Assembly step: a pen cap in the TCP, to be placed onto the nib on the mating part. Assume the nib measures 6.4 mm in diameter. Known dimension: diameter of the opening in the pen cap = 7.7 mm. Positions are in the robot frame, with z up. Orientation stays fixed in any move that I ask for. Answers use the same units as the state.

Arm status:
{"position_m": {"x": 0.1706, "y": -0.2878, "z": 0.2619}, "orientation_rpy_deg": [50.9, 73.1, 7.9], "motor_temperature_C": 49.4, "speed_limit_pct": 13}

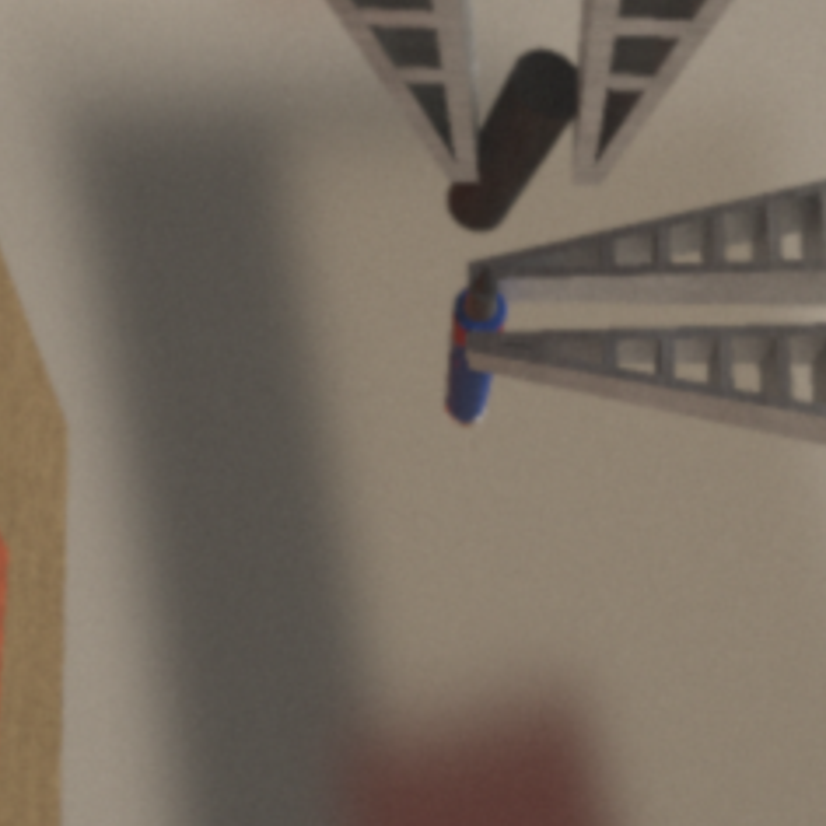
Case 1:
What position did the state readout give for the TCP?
{"x": 0.1706, "y": -0.2878, "z": 0.2619}
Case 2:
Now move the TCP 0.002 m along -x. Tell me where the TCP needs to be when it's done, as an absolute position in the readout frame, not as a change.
{"x": 0.1686, "y": -0.2878, "z": 0.2619}
